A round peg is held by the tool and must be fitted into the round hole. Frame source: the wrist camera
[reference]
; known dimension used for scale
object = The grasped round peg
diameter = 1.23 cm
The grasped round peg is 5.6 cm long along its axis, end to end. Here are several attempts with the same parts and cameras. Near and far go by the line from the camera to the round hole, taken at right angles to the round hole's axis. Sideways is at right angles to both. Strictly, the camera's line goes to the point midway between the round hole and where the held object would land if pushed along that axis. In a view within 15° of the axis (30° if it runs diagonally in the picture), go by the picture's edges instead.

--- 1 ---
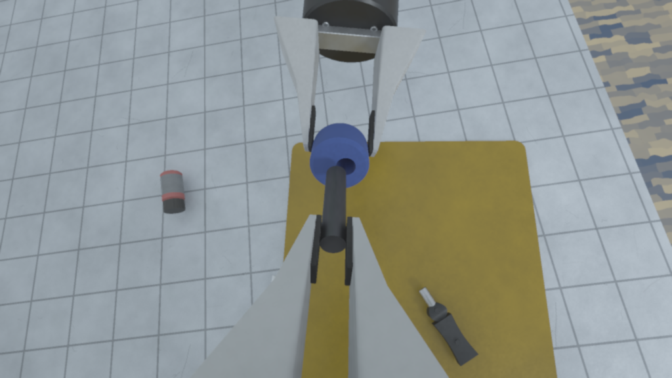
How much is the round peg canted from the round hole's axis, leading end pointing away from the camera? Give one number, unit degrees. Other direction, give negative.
-2.6
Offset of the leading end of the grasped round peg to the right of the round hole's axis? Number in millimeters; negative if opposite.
-5.8
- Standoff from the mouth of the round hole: 9.5 mm

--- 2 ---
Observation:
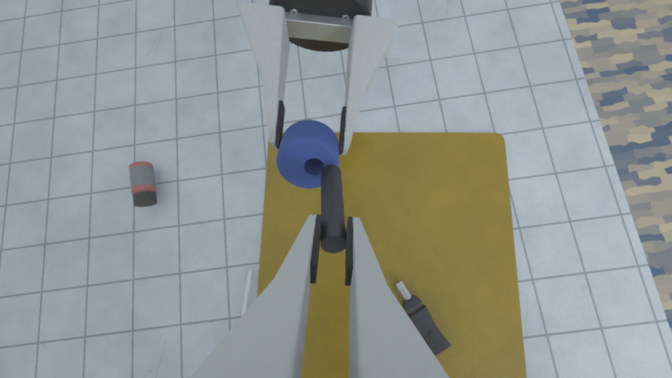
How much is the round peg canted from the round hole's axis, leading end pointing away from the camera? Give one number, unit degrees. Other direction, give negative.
0.0
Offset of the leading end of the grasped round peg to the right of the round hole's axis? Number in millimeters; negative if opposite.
10.5
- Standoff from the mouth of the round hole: 2.2 mm

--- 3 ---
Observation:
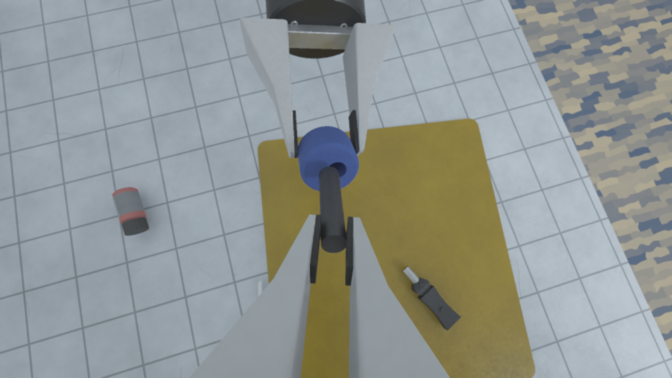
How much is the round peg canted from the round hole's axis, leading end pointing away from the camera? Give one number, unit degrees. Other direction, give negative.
3.1
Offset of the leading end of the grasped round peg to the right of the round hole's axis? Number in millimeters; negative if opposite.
-5.7
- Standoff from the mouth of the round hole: 7.3 mm

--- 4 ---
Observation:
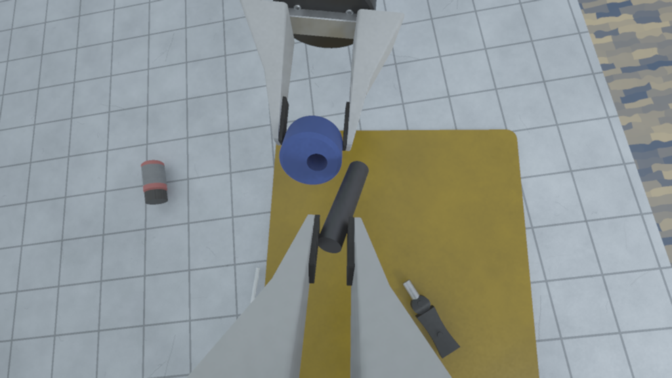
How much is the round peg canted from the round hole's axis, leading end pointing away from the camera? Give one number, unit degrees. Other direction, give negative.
-7.2
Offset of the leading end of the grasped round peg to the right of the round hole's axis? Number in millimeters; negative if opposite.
25.3
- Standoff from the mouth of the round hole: 4.4 mm

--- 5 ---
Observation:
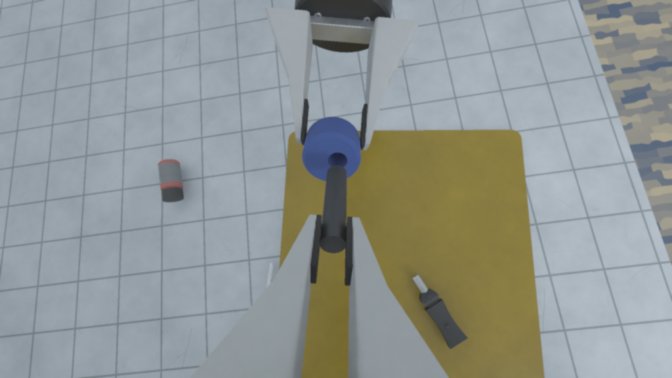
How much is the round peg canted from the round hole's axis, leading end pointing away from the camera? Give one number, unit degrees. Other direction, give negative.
0.0
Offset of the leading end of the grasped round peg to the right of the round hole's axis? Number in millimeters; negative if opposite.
0.0
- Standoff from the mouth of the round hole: 14.0 mm

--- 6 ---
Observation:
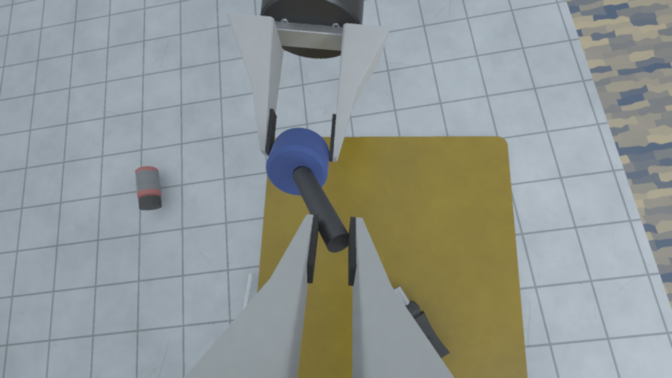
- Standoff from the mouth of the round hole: 4.2 mm

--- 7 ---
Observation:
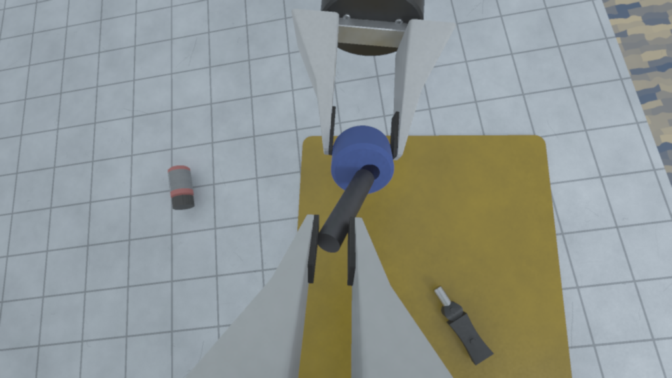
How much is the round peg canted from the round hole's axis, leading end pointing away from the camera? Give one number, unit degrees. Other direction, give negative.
3.7
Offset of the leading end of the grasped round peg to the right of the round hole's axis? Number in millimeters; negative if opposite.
-3.2
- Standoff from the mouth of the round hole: 2.3 mm

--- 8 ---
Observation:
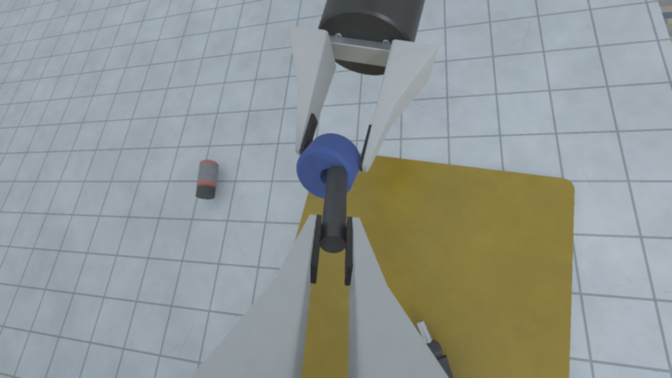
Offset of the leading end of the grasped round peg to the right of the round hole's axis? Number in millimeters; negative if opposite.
2.9
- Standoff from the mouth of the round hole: 1.8 mm
